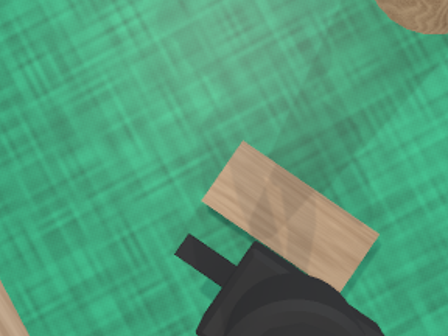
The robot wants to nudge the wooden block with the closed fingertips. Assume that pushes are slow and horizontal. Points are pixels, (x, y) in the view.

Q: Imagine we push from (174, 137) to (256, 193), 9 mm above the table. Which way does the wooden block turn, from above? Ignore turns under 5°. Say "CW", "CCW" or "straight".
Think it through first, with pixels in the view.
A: In the view, it goes mostly right.
The center of mass is at (290, 216).
The push's line passes through the center of mass.
Pushing right, through the center of mass, slides it with almost no turn.
Answer: straight
